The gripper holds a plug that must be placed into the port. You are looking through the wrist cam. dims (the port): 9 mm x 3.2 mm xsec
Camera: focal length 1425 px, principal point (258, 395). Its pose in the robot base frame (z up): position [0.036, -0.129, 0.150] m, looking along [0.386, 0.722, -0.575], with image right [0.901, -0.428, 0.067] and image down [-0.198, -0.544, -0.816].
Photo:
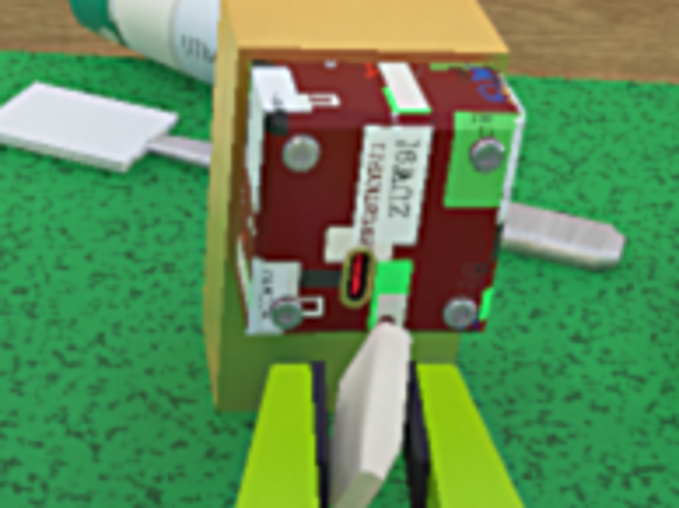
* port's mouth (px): (357, 276)
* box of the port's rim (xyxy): [345, 251, 370, 301]
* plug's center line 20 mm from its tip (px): (368, 411)
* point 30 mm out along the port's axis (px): (394, 388)
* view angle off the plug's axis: 31.7°
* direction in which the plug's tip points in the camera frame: [0.13, -0.56, 0.82]
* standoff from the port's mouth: 11.8 mm
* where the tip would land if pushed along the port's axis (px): (364, 294)

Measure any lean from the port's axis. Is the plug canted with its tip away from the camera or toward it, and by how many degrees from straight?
Tip away from the camera, 5.8°

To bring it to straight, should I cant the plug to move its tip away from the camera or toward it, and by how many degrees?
Tip toward the camera, 5.8°

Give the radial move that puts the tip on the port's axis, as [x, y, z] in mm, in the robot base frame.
[-1.3, 0.5, 3.1]

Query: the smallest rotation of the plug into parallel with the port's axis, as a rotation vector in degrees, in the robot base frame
[0, 0, 14]

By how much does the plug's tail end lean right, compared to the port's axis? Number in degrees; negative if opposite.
-12.9

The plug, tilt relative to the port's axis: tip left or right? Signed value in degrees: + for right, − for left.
12.9

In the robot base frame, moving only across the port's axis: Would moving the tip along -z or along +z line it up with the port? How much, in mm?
3.1 mm +z

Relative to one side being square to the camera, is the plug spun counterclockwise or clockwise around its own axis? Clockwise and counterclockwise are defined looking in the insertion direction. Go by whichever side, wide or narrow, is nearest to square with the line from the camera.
clockwise

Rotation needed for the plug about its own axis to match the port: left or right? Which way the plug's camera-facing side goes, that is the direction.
left

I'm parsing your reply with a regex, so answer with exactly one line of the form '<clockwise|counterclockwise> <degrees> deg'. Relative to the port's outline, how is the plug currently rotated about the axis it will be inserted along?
clockwise 21.5 deg

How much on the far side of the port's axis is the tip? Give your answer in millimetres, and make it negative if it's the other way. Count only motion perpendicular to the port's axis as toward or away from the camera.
3.4

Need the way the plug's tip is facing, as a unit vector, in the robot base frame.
[0.55, 0.84, -0.01]

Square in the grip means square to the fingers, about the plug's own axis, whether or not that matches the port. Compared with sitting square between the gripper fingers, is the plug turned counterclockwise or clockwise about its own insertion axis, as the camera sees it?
Clockwise
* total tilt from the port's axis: 14.1°
